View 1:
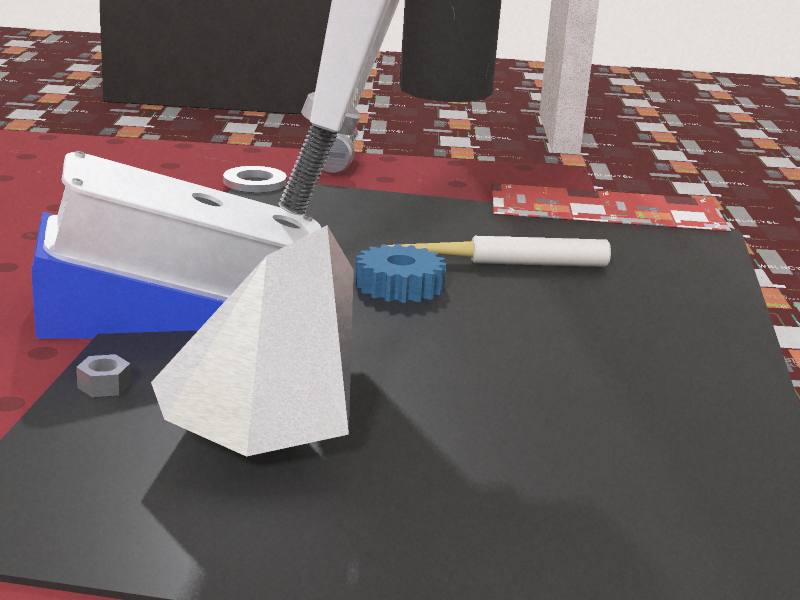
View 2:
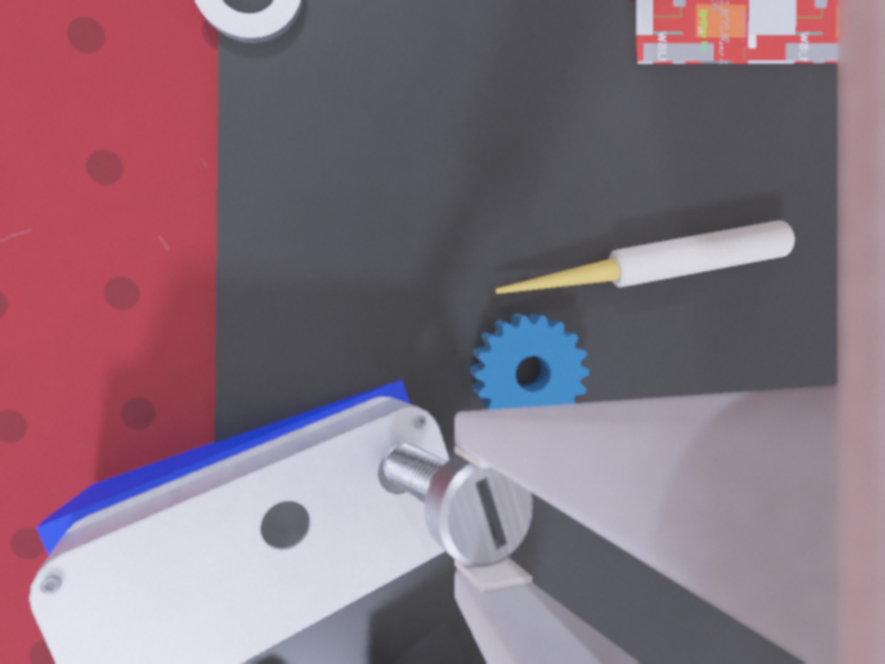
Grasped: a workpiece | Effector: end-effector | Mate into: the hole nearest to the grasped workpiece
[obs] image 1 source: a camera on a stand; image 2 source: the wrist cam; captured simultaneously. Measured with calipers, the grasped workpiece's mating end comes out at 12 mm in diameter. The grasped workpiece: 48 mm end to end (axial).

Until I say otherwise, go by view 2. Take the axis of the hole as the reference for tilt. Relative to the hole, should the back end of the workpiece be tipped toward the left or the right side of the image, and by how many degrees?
Toward the left side, 4 degrees
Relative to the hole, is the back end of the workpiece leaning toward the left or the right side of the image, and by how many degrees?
Toward the right side, 4 degrees
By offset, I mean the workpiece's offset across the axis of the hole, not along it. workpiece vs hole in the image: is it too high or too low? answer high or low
high
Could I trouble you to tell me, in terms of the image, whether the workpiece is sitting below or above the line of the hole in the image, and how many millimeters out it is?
Above, 3.6 mm
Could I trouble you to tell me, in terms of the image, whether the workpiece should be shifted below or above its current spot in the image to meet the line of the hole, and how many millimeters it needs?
Below, 3.6 mm
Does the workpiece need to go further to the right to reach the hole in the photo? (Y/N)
Y
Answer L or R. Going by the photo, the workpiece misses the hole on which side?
L
